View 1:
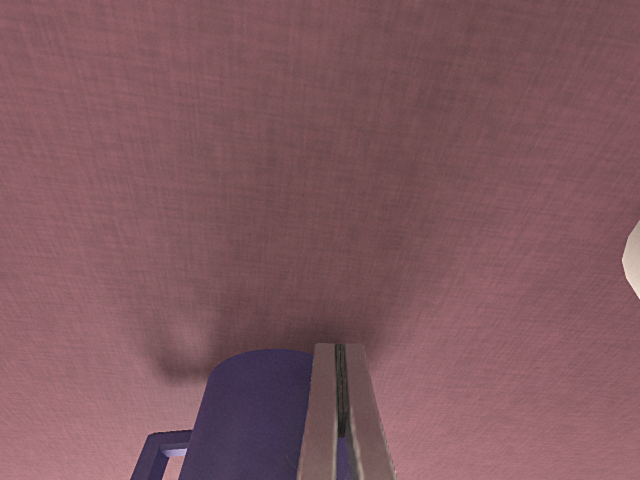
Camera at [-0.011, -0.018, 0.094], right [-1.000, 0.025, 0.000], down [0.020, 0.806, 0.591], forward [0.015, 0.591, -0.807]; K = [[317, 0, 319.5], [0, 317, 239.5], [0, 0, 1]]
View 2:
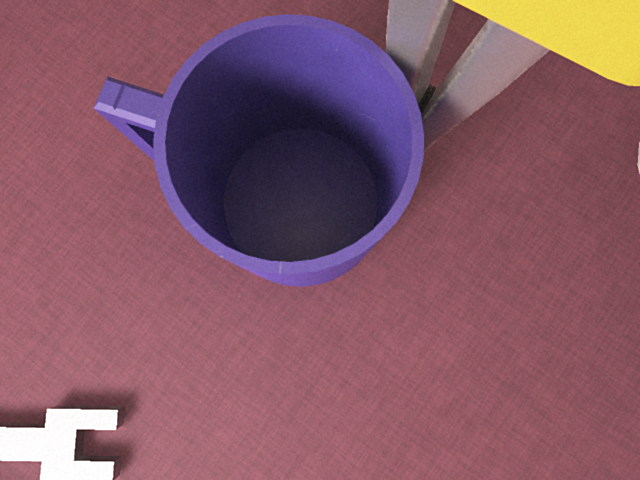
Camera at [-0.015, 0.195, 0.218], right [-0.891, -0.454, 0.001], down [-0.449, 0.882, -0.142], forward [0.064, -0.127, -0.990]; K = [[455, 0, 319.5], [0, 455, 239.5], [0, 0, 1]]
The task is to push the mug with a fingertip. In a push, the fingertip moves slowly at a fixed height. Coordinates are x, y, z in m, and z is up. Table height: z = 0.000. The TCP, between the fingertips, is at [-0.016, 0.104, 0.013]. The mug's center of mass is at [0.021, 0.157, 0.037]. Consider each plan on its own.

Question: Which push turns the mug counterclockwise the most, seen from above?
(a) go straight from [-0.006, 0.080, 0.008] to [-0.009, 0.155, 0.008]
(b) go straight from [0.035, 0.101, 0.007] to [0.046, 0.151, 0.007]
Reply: (b)

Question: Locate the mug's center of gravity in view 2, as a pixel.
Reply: [283, 179]

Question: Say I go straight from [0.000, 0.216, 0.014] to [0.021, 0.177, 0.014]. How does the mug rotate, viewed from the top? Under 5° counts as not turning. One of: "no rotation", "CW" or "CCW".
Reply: CW

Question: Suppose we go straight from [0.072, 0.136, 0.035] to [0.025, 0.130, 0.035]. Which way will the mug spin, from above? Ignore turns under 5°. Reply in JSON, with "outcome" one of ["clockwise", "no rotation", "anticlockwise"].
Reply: {"outcome": "clockwise"}

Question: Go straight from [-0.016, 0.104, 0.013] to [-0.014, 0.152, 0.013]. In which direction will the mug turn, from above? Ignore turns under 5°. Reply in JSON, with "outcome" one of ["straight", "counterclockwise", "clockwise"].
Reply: {"outcome": "clockwise"}

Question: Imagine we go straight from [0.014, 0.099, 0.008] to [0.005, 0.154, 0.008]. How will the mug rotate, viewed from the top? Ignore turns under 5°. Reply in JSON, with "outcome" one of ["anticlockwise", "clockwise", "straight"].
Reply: {"outcome": "clockwise"}
